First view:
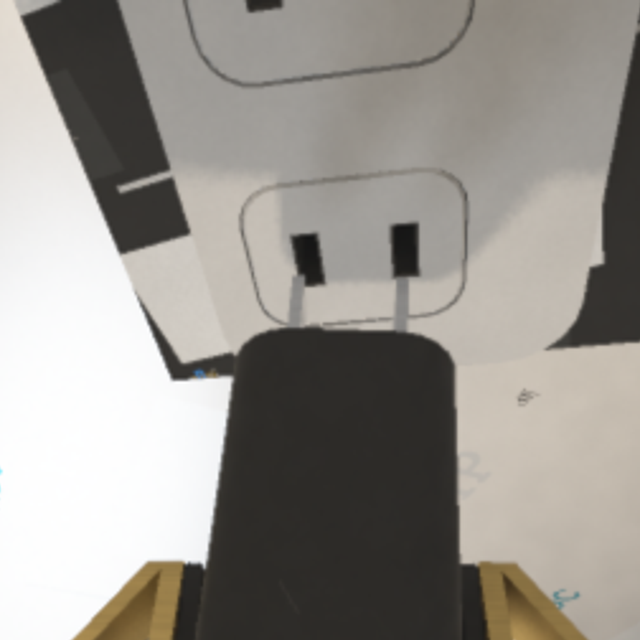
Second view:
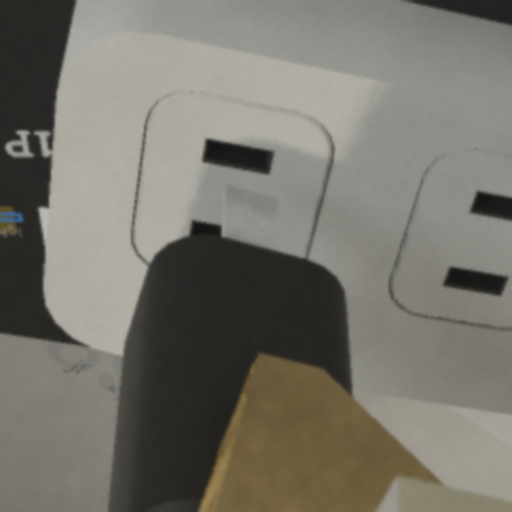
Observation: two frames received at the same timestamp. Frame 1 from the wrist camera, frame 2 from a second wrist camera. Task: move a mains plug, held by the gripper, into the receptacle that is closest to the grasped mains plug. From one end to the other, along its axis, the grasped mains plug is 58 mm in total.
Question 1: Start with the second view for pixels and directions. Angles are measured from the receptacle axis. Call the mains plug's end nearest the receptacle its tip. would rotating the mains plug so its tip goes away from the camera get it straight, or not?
no
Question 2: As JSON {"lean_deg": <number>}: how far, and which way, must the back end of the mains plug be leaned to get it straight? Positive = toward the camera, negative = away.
{"lean_deg": -2}
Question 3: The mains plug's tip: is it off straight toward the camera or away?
Away, by 2°.
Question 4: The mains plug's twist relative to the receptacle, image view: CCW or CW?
CW
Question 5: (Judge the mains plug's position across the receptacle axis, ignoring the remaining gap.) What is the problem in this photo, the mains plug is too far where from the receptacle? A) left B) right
B
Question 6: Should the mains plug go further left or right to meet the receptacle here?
left
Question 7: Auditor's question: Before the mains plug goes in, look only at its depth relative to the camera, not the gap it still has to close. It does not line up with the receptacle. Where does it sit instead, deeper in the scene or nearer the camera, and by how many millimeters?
Nearer the camera, 1 mm
